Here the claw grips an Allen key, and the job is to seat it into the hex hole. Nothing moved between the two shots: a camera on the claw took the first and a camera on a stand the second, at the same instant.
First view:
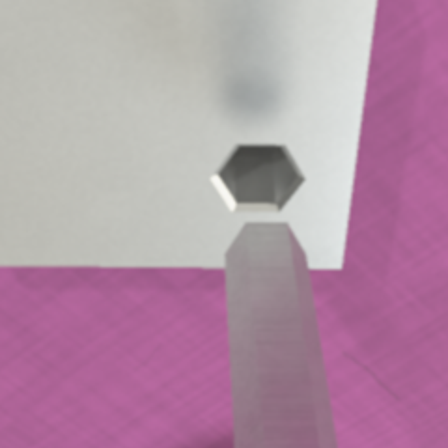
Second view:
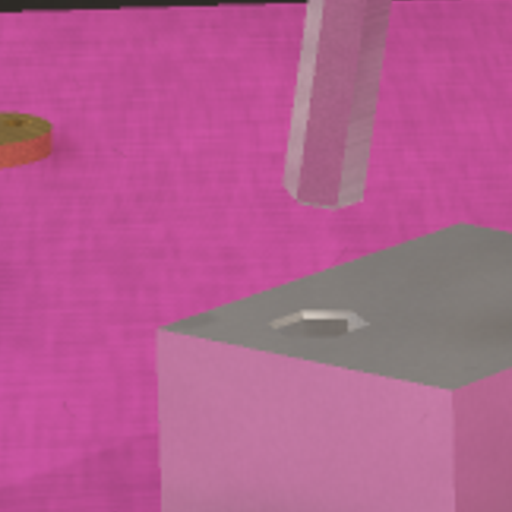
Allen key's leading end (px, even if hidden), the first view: (265, 251)
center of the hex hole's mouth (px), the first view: (258, 178)
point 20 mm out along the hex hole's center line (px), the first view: (266, 288)
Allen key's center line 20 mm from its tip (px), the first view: (275, 348)
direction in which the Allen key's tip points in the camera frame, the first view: [0.00, -0.55, 0.83]
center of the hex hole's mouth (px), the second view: (318, 323)
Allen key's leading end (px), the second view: (322, 196)
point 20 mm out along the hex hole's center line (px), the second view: (313, 150)
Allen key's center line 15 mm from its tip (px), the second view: (339, 70)
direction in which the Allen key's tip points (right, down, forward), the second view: [-0.19, 0.93, 0.30]
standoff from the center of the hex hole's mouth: 15 mm
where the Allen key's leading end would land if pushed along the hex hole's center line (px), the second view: (325, 325)
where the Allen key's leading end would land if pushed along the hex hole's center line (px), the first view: (258, 171)

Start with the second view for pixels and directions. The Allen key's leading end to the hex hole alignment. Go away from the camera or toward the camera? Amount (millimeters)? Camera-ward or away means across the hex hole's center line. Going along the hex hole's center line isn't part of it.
away, 1 mm

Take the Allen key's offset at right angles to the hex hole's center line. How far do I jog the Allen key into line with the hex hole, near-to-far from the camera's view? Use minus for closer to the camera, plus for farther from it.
+1 mm

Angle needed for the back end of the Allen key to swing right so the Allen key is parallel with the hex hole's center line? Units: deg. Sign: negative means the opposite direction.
-9

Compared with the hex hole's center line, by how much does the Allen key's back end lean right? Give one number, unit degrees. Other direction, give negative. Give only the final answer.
+9

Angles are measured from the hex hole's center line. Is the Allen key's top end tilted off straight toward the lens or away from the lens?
Toward the lens, 7 degrees.

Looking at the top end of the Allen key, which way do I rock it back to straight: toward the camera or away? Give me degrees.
Away from the camera, 7°
